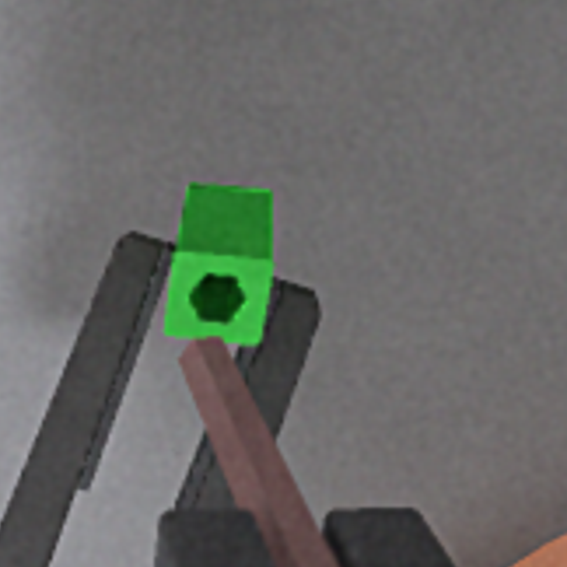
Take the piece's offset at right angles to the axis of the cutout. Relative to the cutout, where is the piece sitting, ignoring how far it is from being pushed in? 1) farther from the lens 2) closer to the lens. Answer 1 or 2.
1

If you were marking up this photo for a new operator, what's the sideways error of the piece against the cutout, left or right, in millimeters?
Left, 0.9 mm

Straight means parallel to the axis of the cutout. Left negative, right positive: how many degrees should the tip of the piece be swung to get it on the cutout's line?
13°

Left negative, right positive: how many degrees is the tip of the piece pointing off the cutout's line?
-13°

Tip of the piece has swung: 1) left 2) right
1
